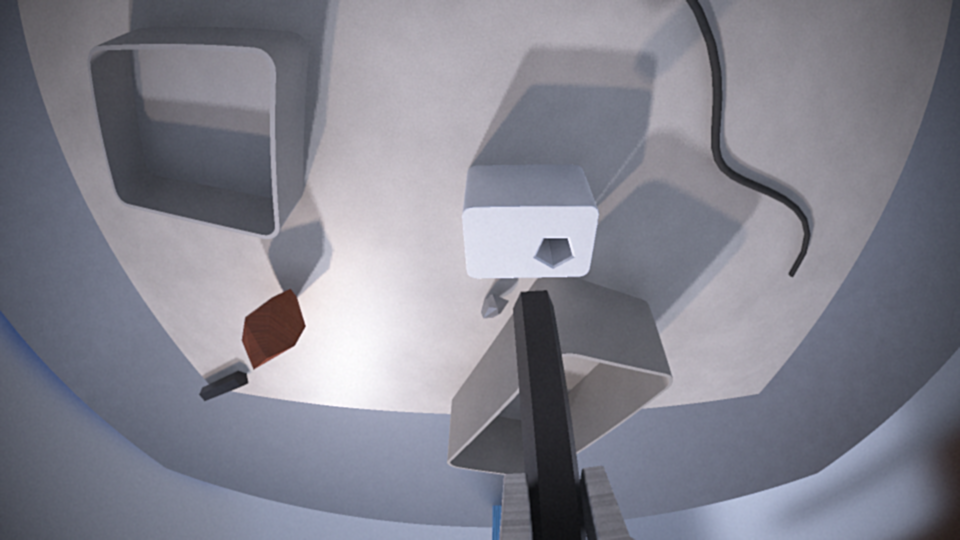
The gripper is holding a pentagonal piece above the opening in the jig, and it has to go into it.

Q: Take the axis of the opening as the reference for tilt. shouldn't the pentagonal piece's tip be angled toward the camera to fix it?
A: no
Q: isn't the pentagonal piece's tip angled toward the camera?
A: yes
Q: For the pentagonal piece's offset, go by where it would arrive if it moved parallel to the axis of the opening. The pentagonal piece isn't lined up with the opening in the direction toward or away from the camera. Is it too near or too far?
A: Too near
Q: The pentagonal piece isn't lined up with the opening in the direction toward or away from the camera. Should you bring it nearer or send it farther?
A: Farther
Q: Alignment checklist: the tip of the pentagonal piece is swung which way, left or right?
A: left
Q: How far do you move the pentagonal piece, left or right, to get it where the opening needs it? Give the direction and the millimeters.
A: 12.1 mm right
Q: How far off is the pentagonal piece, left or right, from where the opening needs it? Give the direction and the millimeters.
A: 12.1 mm left
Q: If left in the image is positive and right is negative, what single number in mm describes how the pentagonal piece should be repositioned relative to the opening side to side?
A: -12.1 mm
